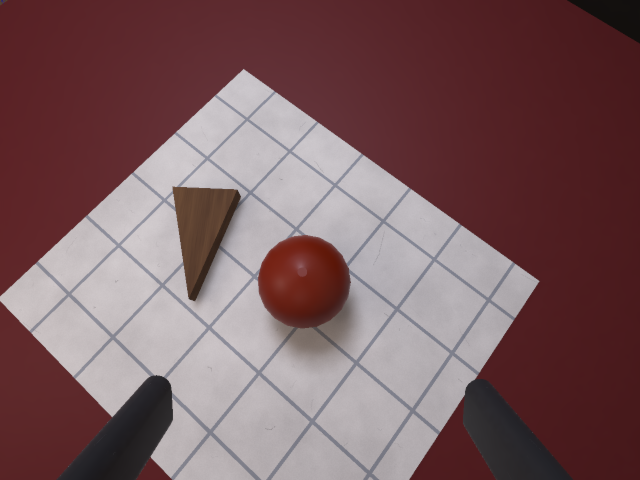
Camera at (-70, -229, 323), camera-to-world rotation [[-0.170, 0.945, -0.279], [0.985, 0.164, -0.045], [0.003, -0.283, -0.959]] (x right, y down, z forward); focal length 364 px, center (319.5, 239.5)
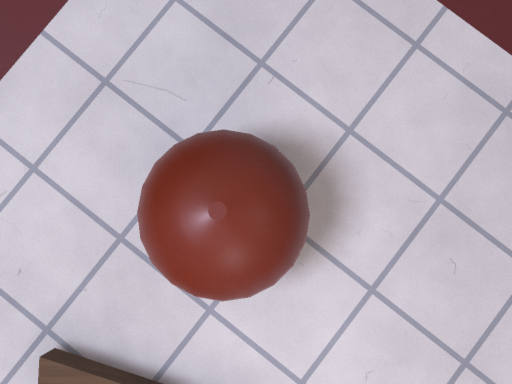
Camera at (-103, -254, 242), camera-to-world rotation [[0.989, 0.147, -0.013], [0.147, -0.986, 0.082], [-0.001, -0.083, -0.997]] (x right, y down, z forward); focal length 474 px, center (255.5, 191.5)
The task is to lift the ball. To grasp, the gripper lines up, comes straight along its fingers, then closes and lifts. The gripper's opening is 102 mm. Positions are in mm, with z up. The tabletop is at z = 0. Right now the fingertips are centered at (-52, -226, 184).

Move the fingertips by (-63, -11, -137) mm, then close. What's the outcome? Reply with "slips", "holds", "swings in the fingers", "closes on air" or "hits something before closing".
holds

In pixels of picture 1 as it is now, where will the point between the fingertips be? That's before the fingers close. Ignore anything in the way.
(318, 285)
